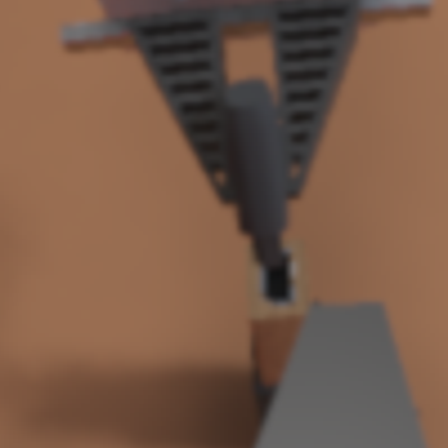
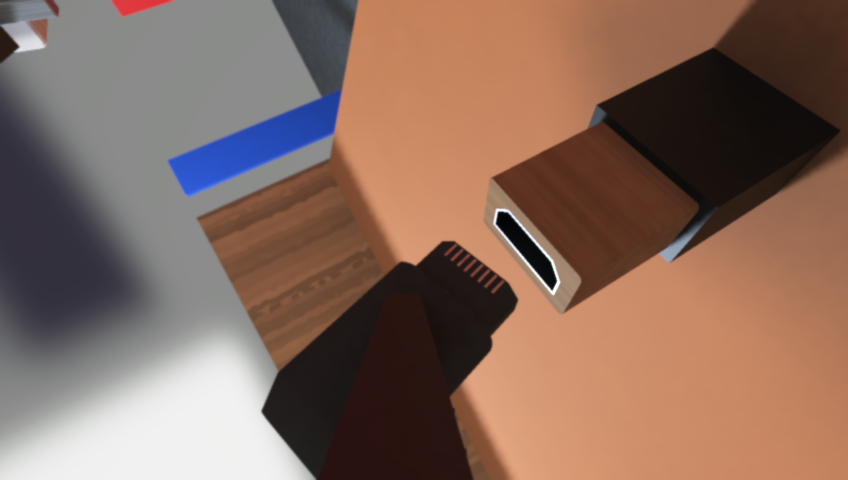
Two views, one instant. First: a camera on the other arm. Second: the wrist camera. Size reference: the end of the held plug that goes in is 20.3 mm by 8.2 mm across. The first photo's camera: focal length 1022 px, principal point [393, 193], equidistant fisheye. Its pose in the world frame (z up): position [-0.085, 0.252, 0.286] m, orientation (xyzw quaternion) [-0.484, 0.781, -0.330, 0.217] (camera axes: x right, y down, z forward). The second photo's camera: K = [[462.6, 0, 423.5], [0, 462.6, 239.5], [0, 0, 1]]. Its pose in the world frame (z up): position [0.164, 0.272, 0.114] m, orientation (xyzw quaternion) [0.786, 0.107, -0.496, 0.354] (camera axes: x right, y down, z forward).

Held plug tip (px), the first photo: [268, 248]
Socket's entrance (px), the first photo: [276, 277]
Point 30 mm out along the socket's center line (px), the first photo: [265, 202]
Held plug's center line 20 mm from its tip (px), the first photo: [259, 185]
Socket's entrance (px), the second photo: [525, 246]
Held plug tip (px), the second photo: [479, 270]
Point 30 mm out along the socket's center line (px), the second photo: [405, 314]
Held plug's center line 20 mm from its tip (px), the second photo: [411, 338]
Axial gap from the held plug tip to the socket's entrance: 12.3 mm
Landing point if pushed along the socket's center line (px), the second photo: [526, 243]
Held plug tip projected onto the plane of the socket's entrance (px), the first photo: [273, 278]
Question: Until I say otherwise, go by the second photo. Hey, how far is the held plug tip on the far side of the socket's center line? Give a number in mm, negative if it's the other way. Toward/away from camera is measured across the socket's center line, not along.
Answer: -1.0
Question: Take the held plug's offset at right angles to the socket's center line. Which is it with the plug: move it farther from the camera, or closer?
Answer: Move it farther from the camera, 1.0 mm.
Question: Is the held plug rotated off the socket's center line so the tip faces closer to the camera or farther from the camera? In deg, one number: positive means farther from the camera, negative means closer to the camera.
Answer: 6
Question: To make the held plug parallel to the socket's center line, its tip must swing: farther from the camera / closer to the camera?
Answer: Closer
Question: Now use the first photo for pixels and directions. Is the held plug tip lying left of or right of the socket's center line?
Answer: Left
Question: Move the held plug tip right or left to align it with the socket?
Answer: Right
